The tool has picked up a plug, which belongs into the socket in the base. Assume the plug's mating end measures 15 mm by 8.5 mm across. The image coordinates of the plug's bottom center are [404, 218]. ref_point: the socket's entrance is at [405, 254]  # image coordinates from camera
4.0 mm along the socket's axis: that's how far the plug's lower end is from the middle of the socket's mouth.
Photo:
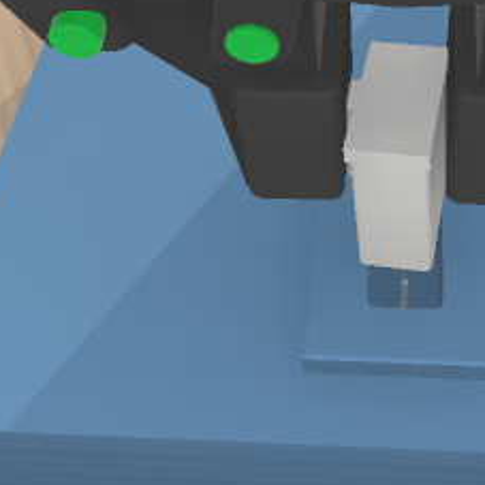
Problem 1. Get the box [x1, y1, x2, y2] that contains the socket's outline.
[366, 203, 443, 309]
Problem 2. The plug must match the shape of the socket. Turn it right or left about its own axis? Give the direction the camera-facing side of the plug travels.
Right
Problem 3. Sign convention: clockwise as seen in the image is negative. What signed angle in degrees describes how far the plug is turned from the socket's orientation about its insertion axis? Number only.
-8.0
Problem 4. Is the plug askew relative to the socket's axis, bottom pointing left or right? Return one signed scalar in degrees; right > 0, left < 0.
4.0
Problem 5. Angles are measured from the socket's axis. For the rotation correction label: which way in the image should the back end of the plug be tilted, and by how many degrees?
Right, 4.0°
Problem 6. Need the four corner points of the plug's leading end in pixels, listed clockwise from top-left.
[380, 168], [447, 175], [431, 273], [359, 265]
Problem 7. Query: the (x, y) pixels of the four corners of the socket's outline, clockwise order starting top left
[371, 203], [441, 205], [443, 309], [366, 306]
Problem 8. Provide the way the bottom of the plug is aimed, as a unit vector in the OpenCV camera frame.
[0.05, 0.72, 0.69]
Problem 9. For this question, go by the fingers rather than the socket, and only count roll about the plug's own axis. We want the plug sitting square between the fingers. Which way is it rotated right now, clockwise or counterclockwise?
Right now it's rotated clockwise, by 8.0°.
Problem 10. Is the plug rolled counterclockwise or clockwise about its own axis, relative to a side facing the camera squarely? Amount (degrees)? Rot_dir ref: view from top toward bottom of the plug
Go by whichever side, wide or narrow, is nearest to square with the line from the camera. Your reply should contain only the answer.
Clockwise, 11.1°
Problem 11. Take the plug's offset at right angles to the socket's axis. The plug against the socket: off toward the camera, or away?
away
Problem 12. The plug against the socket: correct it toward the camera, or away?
toward the camera
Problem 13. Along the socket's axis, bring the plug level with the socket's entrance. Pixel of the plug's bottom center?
[403, 238]
